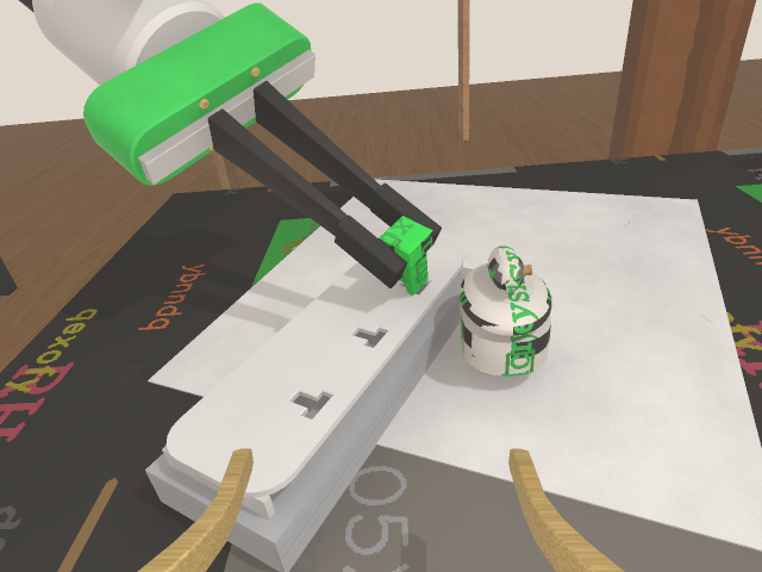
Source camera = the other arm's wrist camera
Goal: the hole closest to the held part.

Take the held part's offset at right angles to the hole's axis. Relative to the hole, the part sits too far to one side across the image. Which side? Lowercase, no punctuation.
left
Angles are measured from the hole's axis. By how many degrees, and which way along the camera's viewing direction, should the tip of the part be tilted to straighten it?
19° toward the camera
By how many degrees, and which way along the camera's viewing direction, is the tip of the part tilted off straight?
19° away from the camera
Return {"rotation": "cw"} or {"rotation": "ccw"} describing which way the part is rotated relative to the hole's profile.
{"rotation": "cw"}
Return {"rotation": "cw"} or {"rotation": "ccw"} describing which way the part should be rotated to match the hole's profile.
{"rotation": "ccw"}
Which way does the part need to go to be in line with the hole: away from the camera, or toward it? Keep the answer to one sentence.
It needs to go away from the camera.
